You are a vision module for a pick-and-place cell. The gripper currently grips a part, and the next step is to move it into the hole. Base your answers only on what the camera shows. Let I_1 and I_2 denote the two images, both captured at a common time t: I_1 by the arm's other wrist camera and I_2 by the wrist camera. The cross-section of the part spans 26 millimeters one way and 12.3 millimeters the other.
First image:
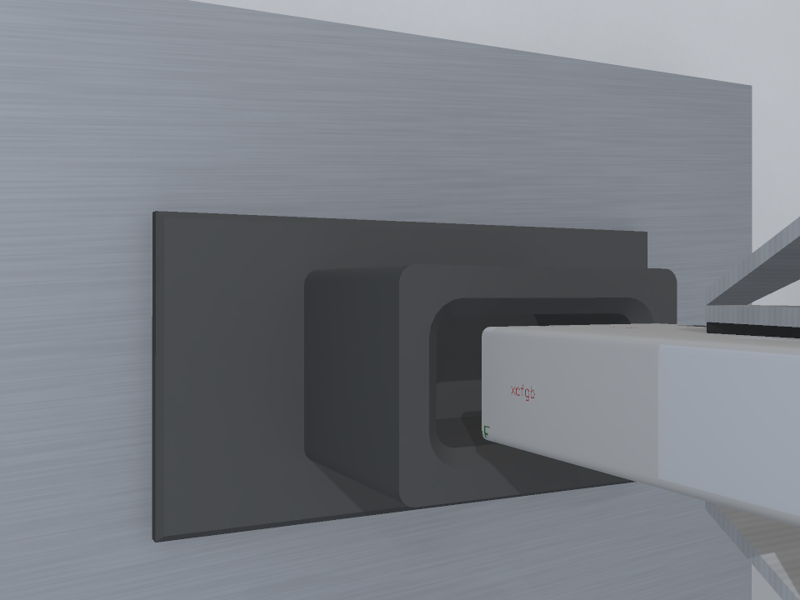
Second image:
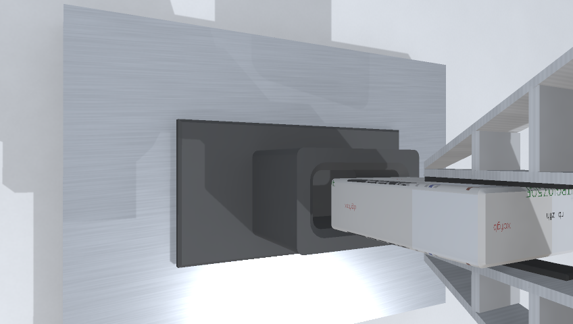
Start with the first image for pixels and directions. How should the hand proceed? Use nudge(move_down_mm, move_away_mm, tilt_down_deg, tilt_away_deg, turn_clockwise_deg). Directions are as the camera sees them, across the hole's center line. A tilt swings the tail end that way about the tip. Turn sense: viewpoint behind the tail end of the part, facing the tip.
nudge(0.4, -0.2, 0, 0, 0)
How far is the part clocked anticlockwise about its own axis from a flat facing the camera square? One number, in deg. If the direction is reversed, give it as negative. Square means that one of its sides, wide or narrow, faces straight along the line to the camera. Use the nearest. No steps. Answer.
9
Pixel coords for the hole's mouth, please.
(550, 378)
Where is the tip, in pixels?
(573, 378)
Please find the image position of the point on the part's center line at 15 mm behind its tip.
(668, 391)
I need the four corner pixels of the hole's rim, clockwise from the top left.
(444, 316), (643, 313), (643, 433), (444, 452)
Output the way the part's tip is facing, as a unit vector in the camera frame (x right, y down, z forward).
[-0.46, 0.00, 0.89]
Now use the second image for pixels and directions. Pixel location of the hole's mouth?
(363, 198)
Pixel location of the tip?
(372, 201)
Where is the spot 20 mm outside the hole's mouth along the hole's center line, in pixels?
(419, 205)
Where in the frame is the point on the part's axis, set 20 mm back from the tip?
(432, 209)
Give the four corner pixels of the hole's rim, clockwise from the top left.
(317, 170), (404, 169), (404, 223), (317, 231)
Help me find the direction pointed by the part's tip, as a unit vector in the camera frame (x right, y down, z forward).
[-0.45, 0.00, 0.89]
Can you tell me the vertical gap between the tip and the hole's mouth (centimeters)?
0.40 cm
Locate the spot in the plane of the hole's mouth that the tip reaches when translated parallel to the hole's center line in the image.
(362, 199)
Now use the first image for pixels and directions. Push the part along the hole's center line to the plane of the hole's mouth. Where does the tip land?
(552, 375)
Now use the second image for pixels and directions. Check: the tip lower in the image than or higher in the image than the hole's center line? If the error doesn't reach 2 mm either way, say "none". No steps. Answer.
none
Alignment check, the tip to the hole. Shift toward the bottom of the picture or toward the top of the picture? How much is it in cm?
Up, 0.04 cm
